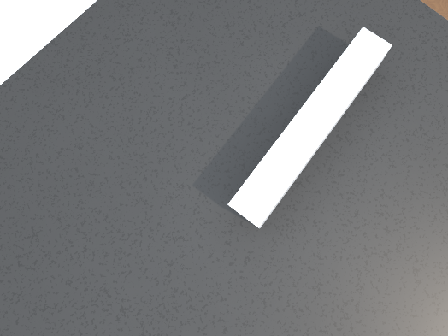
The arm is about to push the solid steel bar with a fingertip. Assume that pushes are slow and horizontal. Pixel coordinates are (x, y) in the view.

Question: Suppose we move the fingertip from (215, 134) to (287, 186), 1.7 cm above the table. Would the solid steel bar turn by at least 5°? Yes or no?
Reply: Yes
